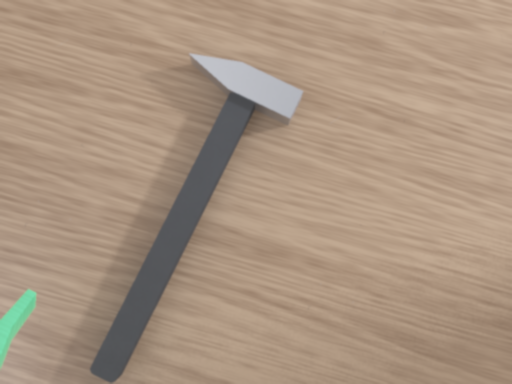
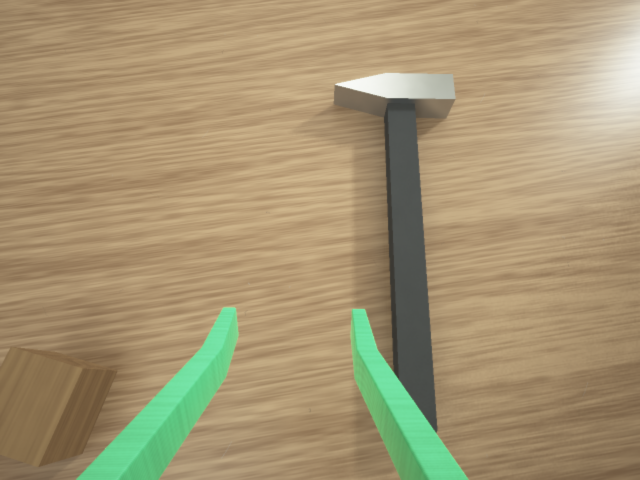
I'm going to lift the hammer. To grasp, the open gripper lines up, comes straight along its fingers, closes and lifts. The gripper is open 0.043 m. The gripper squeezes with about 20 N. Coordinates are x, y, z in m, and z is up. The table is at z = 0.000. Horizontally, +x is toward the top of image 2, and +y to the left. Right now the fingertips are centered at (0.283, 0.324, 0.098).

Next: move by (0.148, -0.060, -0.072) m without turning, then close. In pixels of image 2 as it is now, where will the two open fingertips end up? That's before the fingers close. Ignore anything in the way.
(362, 114) and (426, 115)

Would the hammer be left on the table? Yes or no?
Yes

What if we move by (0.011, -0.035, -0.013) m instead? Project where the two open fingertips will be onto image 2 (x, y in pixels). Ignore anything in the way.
(328, 300) and (431, 301)

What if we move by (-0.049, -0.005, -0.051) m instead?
(262, 446) and (356, 447)

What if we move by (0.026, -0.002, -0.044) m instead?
(261, 282) and (346, 283)

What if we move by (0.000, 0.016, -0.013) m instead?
(205, 326) and (310, 328)

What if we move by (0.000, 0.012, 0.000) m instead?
(206, 323) and (320, 324)

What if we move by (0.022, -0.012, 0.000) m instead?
(271, 266) and (380, 267)

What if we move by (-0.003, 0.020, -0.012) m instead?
(194, 333) and (300, 334)
